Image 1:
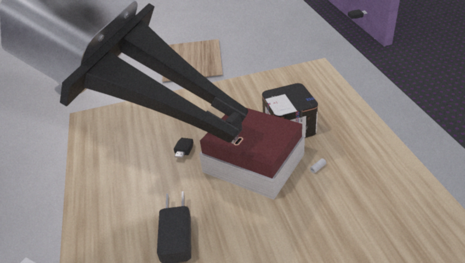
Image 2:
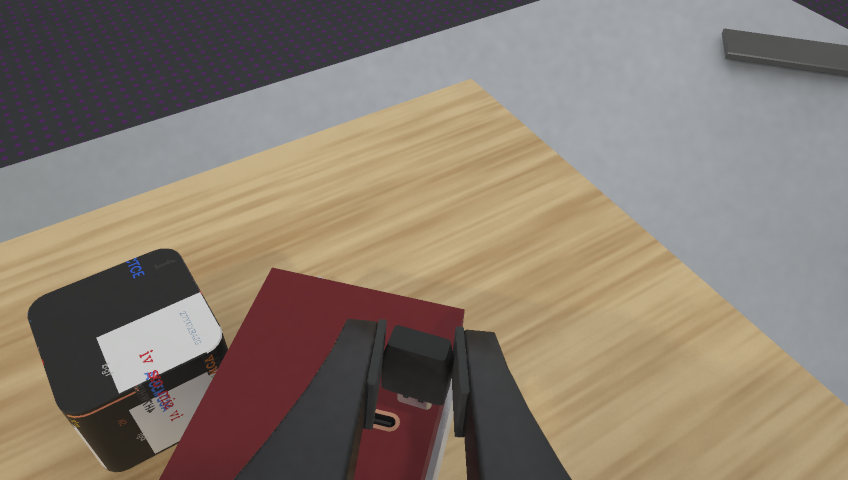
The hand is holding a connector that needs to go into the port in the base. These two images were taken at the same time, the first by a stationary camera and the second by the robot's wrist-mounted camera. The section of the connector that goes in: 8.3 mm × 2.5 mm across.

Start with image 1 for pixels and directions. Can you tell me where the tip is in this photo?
[234, 140]
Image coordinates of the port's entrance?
[238, 141]
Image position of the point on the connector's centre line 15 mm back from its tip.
[233, 126]
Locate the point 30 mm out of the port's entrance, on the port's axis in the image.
[235, 112]
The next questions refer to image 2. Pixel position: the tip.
[414, 401]
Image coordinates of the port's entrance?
[378, 419]
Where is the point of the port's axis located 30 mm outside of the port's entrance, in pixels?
[375, 350]
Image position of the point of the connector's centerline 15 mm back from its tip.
[417, 366]
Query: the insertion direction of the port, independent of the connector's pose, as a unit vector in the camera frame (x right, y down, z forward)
[-0.03, 0.68, 0.74]
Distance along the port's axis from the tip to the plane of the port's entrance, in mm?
8 mm
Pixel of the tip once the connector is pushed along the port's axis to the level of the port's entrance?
[413, 418]
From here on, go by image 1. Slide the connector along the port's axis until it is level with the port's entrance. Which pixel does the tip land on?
[235, 148]
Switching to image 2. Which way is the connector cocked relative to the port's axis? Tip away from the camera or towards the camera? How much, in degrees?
1° towards
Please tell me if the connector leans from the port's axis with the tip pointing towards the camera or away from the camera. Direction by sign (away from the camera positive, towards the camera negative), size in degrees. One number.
-1
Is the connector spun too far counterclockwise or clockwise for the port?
Clockwise
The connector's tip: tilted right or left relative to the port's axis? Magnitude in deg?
2° left
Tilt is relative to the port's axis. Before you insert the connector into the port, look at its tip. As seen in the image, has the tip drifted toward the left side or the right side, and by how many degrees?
The left side, 2 degrees
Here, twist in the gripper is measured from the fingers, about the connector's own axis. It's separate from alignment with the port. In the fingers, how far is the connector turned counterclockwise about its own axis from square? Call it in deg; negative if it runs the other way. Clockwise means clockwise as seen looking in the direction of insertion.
-14
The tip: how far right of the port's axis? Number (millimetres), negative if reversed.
9
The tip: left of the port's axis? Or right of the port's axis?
right
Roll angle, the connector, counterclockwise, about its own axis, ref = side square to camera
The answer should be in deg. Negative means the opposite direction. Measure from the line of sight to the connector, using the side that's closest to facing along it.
-13
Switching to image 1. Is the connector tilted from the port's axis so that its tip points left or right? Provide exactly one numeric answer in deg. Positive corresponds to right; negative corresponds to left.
0
